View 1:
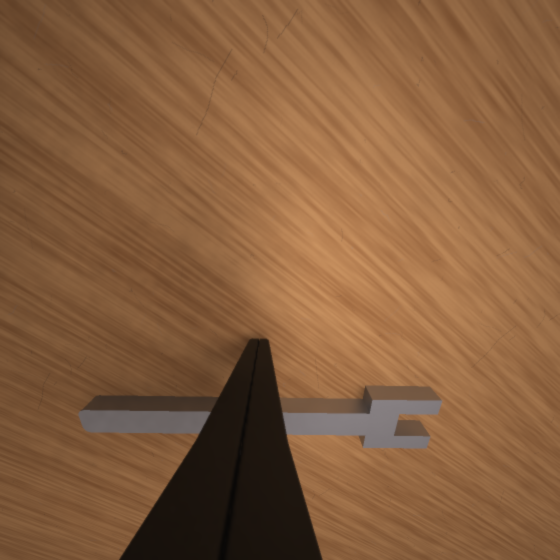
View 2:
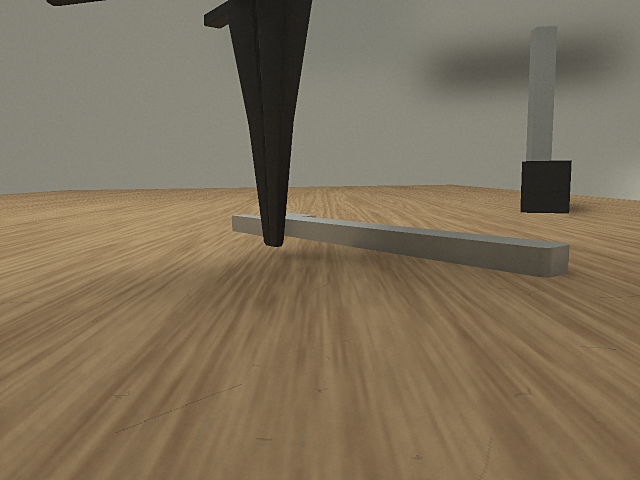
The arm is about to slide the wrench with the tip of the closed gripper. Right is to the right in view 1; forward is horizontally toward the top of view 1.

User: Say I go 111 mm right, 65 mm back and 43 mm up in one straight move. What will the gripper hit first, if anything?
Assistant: Nothing
